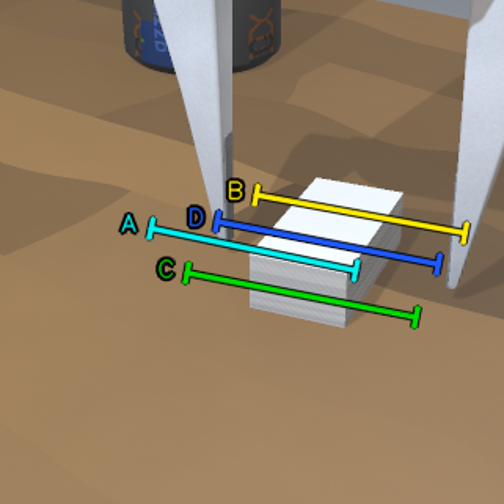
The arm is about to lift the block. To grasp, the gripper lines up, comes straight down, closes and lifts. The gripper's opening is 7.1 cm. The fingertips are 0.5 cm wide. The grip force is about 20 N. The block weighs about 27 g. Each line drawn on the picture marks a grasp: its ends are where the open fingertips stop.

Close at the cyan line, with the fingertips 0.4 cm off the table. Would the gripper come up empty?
Yes.
